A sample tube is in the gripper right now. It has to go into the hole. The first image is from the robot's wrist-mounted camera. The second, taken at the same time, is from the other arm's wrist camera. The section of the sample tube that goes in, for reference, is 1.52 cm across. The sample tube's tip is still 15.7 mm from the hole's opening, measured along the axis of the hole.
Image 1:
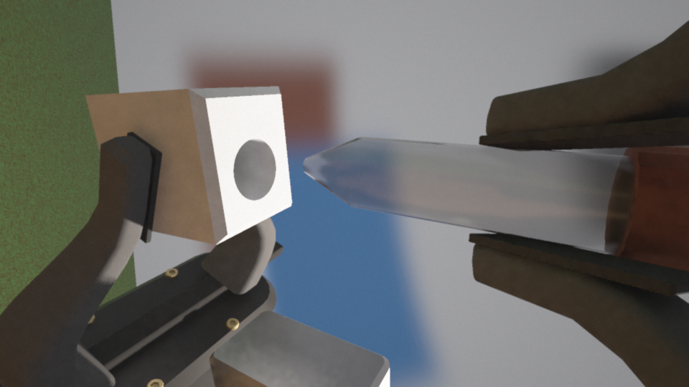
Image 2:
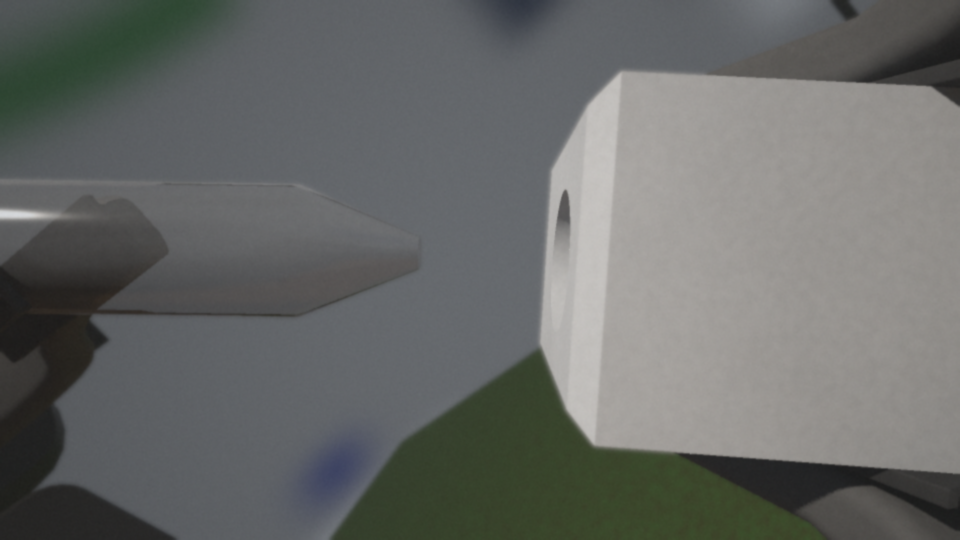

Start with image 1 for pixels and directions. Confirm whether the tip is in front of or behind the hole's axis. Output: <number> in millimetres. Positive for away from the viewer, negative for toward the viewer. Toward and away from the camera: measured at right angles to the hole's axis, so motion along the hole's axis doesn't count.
-0.5
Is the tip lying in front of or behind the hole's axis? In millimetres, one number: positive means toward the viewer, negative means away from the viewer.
0.5
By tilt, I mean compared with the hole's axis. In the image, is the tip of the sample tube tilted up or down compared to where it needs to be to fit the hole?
up
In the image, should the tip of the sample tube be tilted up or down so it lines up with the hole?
down
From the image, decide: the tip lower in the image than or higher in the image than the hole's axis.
higher
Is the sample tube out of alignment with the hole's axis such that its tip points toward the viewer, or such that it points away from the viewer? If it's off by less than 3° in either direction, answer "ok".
ok
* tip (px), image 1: (307, 165)
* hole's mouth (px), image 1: (256, 169)
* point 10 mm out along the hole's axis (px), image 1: (288, 172)
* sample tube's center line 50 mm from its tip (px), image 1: (555, 197)
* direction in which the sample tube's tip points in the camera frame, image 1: [-0.87, -0.14, 0.47]
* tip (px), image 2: (420, 252)
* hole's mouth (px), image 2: (559, 261)
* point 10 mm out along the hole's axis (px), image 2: (468, 255)
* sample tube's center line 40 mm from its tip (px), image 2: (68, 247)
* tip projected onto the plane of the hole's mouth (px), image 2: (557, 261)
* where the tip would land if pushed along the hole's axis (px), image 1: (255, 162)
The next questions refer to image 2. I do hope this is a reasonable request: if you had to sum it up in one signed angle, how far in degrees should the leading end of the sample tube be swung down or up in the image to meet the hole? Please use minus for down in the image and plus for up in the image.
-2.8°
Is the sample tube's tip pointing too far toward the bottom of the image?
No
